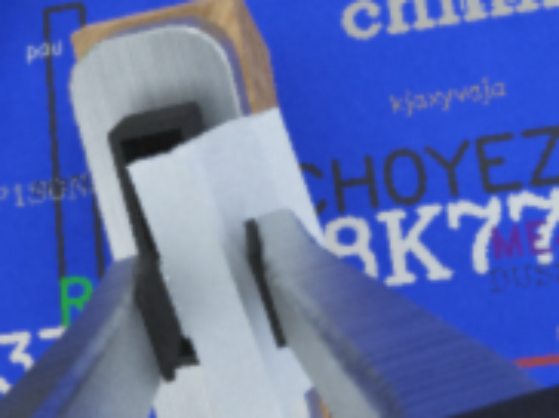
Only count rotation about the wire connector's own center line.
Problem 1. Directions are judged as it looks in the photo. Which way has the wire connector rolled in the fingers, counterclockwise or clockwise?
Counterclockwise

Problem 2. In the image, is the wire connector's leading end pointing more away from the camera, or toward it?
Away
